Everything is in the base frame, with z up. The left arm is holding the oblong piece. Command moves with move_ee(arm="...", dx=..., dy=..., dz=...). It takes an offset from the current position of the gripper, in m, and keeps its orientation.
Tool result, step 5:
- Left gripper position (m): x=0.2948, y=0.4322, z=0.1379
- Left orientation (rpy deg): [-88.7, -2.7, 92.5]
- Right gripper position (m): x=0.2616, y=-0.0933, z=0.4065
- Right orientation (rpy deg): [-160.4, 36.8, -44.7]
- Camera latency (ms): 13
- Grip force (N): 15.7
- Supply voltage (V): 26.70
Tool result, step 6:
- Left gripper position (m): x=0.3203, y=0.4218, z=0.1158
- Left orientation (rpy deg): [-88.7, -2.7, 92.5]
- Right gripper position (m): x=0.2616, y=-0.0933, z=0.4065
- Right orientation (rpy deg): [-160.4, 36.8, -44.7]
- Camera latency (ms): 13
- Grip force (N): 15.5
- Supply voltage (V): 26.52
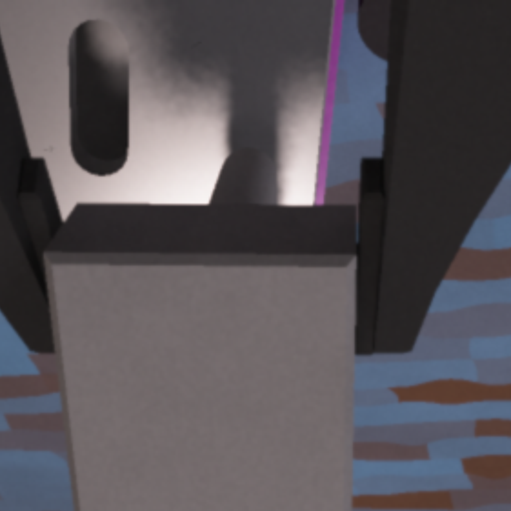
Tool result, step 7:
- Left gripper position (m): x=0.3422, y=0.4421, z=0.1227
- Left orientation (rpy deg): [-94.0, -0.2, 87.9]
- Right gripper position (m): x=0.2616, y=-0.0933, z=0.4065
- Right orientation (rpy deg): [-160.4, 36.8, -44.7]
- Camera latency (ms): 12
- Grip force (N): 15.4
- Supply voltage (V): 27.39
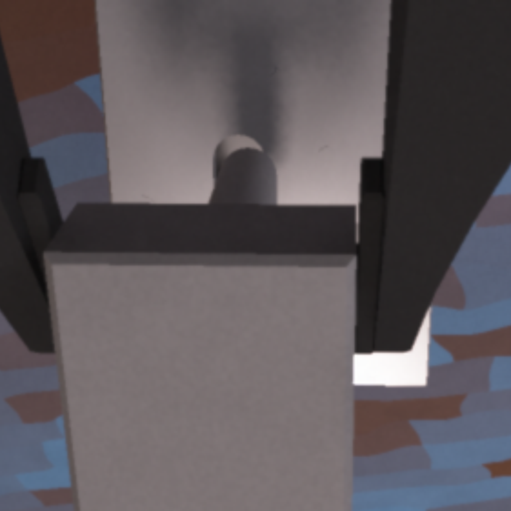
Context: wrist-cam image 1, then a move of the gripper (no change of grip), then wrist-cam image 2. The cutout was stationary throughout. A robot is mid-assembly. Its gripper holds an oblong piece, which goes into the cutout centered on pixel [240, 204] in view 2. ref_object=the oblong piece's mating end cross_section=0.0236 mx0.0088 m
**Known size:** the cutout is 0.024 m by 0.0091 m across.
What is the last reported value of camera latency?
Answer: 12 ms

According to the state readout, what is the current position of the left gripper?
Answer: x=0.3422, y=0.4421, z=0.1227
